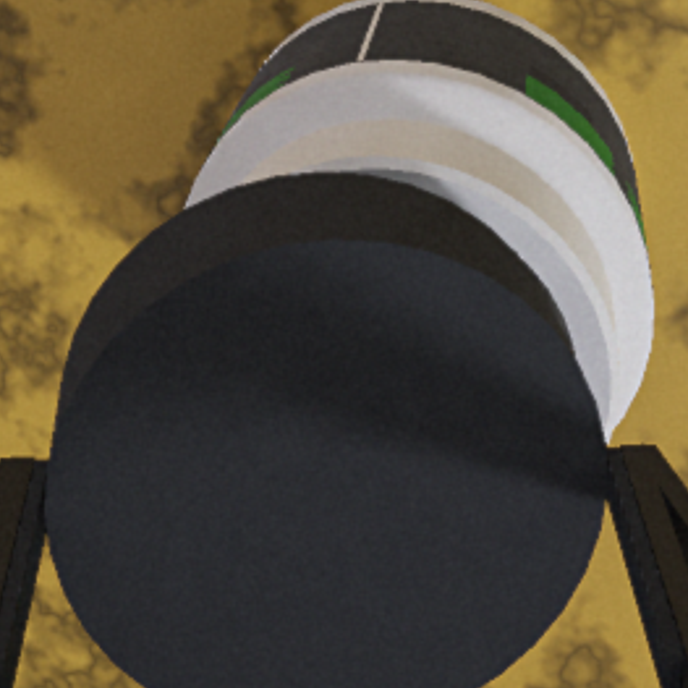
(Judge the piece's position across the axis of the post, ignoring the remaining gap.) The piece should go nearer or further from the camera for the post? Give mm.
Nearer, 1.3 mm.
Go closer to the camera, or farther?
Closer.
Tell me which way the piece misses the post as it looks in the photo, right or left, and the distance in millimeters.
Left, 6.8 millimeters
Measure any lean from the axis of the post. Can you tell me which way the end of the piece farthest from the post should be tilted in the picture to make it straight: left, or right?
Left
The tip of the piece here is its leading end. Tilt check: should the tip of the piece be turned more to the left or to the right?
right
